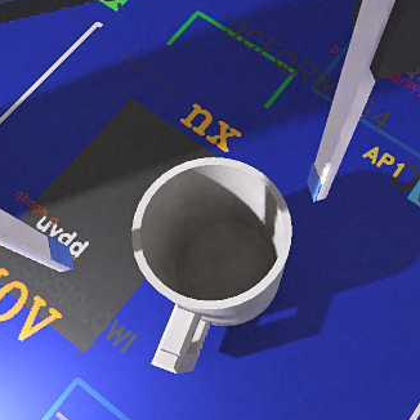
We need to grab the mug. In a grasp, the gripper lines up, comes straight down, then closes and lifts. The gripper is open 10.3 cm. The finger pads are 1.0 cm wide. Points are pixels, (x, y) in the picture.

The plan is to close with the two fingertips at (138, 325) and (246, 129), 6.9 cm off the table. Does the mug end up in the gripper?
Yes.
